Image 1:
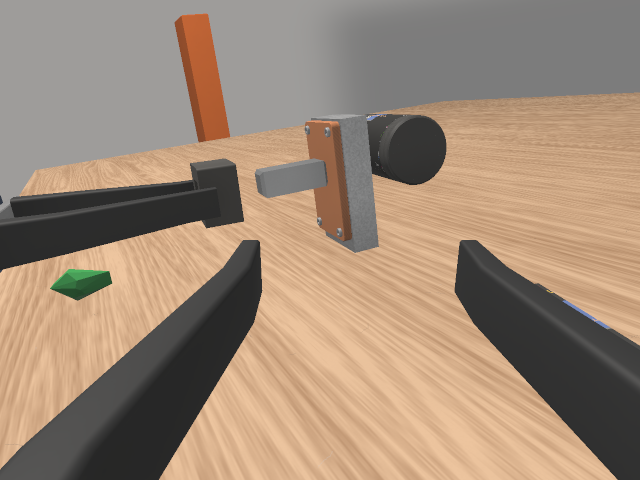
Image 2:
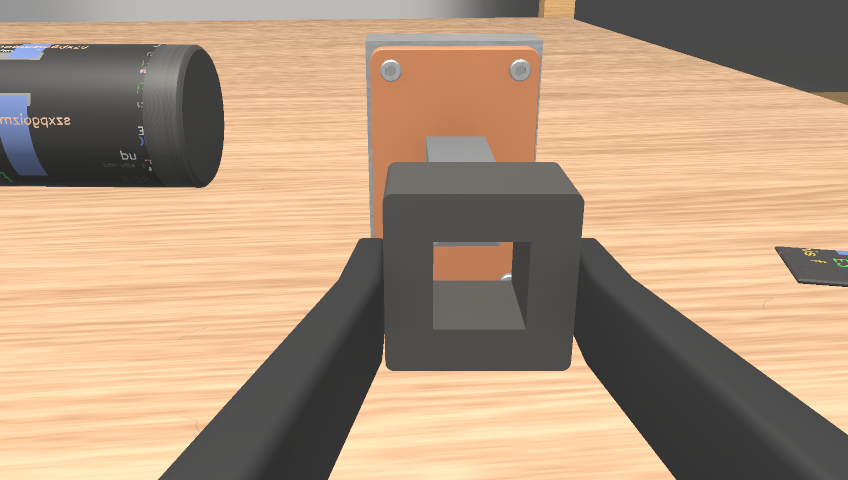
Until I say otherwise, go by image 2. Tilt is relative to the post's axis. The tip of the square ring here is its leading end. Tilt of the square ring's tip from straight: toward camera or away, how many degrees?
Away, 2°
